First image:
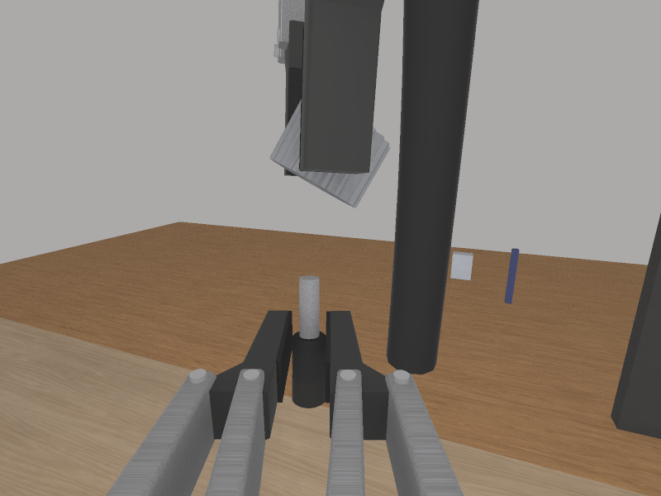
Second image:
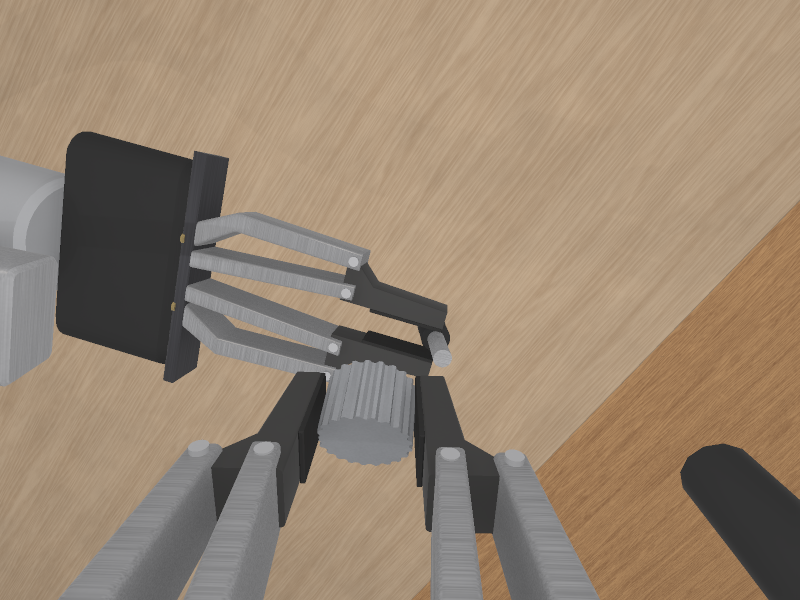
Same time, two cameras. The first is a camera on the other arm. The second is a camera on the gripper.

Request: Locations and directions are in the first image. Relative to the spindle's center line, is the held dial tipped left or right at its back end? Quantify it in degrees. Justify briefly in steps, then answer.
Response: Leading end at x=313, y=183
10 mm back along its center line: x=329, y=155
If it were straight, that would be at x=313, y=150
The difference has a component of 15.9 px right
At about 3.25 px/mm, that's 15.9 / 3.25 = 4.9 mm
Its back end leans asin(4.9 / 10) = 29° that way, so its leading end points left
Answer: Right, 29°

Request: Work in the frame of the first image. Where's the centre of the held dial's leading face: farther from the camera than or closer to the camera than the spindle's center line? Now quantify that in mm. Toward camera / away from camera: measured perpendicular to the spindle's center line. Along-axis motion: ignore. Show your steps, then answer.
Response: The first image: leading end at x=313, y=183, spindle at x=309, y=277
The second image: leading end at x=372, y=387, spindle at x=442, y=358
Let g be the gap along the axis, d the offset away from the first image's camera, and s the offset to the right in the first image
s ≈ 1.4 mm
In the first image it looks 29.1 mm out along the axis: 0.98 g + 0.21 d = 29.1
In the second image it looks -26.2 mm across the axis (right is positive): 0.86 d - 0.51 s = -26.2
Solving: g = 36.0 mm, d = -29.6 mm
Answer: Closer, 29.6 mm
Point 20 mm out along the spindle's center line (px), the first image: x=309, y=228
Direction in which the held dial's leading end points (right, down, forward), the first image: [-0.50, 0.86, 0.10]
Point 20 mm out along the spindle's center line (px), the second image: x=449, y=378
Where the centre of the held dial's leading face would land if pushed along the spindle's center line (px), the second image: x=374, y=349
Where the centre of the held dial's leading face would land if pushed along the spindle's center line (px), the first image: x=313, y=296

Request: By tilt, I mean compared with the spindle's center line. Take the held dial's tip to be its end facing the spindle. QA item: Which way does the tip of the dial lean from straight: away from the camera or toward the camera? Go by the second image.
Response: The tip leans 27° toward the camera.

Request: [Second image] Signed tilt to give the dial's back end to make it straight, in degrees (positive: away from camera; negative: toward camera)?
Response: -27°

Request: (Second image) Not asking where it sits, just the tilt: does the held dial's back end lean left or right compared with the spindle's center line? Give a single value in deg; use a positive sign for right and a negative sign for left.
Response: -11

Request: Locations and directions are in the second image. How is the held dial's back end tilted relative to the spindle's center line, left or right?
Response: Left
